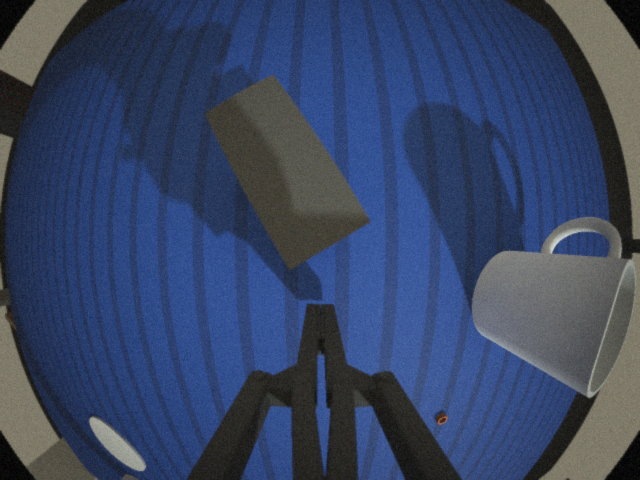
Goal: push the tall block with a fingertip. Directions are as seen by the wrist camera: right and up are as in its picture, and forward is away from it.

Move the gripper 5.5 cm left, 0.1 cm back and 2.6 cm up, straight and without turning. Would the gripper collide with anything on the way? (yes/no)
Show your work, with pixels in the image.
Path of the gripper's tip: (320, 311) to (224, 265)
Height above the table: 1.1 cm to 1.1 cm
Nothing is in the way.
Answer: no

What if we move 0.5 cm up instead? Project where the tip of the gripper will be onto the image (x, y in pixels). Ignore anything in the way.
(320, 304)

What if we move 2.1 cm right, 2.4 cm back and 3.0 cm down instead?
(360, 378)

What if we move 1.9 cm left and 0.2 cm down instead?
(286, 314)

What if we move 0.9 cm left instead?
(303, 311)
